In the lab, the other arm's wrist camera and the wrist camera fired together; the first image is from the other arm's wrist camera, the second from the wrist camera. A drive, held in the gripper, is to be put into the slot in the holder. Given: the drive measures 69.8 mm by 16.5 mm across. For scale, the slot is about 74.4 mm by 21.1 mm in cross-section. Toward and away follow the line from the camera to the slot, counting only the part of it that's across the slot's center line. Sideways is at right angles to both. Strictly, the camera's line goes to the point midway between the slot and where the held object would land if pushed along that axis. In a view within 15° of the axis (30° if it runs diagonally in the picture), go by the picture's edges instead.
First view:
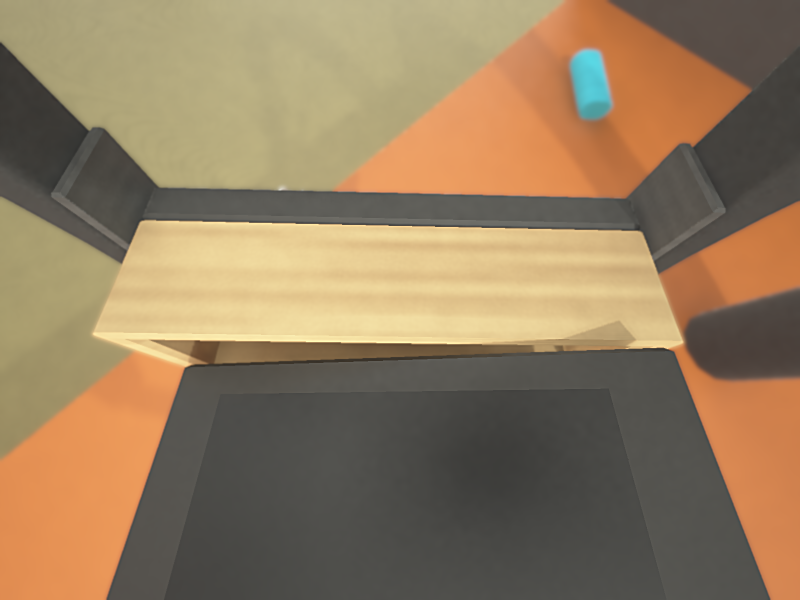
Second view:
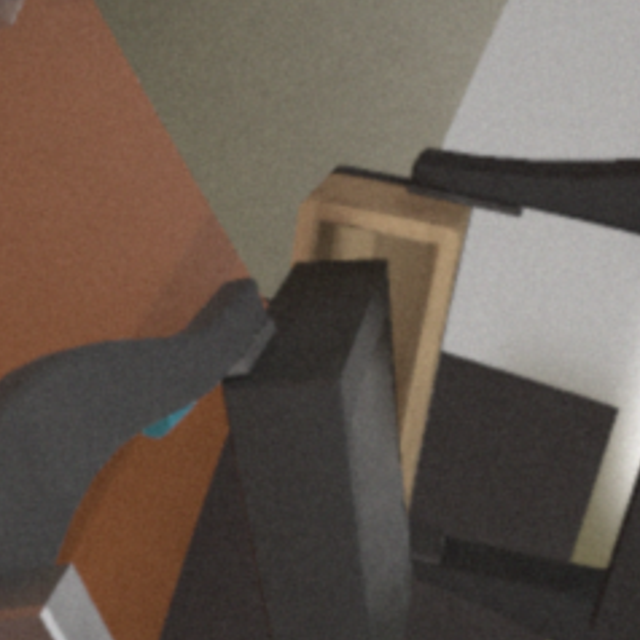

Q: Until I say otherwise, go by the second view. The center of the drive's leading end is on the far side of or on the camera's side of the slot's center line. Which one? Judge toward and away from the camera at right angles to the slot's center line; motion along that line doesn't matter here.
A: Far side
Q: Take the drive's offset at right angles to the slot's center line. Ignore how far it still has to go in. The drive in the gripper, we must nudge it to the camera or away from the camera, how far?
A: To the camera, 1.1 mm.
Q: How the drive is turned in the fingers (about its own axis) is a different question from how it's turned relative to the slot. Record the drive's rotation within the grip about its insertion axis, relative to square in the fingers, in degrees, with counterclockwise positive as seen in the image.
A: -10°
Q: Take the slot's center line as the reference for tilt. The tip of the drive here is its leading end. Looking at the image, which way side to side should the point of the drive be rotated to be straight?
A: Right
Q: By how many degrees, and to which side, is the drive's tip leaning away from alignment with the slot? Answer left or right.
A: 2 degrees, left
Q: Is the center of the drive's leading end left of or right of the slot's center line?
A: Right
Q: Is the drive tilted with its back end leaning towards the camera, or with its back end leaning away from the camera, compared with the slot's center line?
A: Towards
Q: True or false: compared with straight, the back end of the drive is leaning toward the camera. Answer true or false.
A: true
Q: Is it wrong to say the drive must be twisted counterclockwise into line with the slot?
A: Yes
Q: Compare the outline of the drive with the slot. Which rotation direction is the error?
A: Counterclockwise
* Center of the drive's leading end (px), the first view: (403, 370)
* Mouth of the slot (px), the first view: (393, 360)
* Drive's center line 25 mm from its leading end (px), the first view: (400, 561)
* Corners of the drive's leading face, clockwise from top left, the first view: (192, 364), (663, 347), (613, 375), (249, 383)
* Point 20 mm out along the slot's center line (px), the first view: (390, 492)
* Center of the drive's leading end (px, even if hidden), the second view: (357, 430)
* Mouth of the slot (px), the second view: (346, 414)
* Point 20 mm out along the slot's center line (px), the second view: (322, 469)
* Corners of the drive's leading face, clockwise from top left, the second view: (300, 263), (385, 260), (409, 572), (338, 572)
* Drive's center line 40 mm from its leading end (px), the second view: (320, 555)
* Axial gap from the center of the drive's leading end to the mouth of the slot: 2.2 mm
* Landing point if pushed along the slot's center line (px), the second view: (359, 424)
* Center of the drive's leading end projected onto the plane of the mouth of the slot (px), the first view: (403, 357)
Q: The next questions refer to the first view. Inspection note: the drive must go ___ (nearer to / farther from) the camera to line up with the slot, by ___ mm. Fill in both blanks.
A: Farther from, 2.9 mm
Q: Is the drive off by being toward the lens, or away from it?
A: Toward the lens, 2.9 mm.
